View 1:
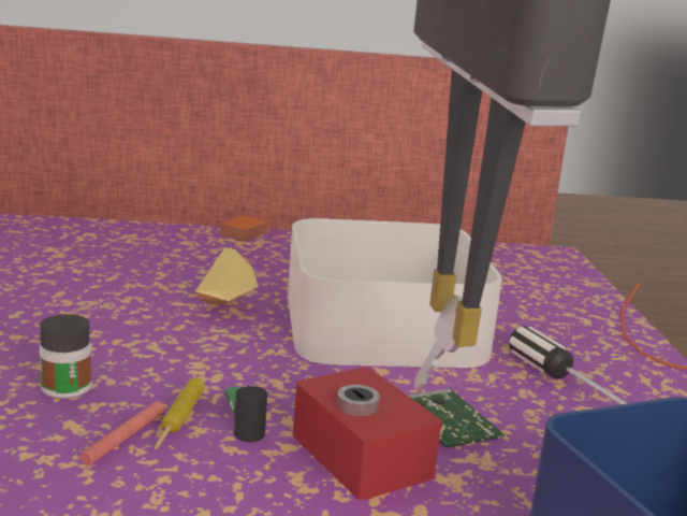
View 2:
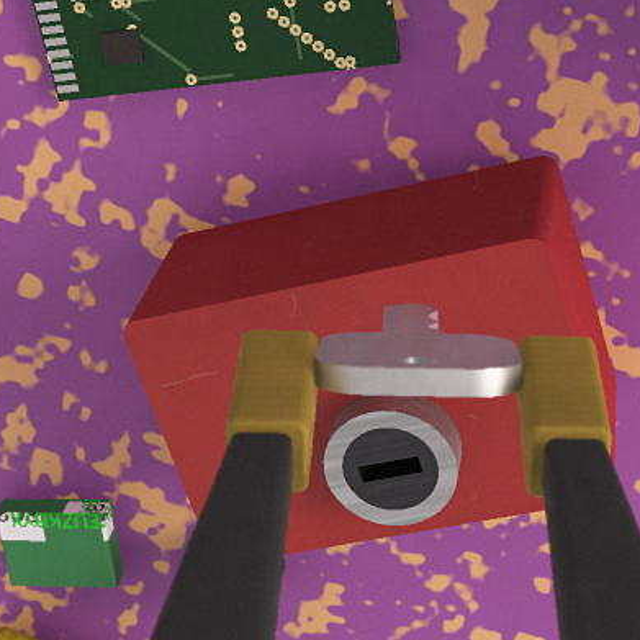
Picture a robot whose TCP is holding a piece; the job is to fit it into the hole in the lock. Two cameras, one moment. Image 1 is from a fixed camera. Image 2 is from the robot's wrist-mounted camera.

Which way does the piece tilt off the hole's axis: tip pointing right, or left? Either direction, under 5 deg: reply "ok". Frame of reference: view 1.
left
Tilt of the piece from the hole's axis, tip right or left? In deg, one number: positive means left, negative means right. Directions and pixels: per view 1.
20
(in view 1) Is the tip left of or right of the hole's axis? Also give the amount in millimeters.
28.7 mm right
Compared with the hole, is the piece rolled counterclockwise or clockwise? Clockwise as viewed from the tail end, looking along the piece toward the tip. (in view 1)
clockwise
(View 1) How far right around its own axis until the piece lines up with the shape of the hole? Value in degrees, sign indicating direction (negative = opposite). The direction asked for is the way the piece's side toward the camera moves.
16
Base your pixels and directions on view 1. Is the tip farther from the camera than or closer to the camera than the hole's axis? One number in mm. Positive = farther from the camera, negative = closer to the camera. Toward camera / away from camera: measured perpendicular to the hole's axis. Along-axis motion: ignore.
6.9
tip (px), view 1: (416, 389)
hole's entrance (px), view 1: (358, 394)
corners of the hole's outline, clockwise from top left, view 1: (351, 390), (355, 389), (366, 398), (361, 399)
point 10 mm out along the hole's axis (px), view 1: (360, 376)
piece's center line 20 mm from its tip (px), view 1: (434, 356)
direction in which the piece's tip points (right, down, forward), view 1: [-0.42, 0.85, 0.32]
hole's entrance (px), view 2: (390, 469)
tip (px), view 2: (415, 311)
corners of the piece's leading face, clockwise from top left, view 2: (405, 303), (424, 304), (424, 318), (405, 318)
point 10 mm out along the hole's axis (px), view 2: (381, 506)
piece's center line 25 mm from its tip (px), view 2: (416, 341)
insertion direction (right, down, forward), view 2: [0.12, -0.46, 0.88]
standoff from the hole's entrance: 3.0 mm
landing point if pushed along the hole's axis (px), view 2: (417, 301)
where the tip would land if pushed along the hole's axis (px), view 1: (416, 394)
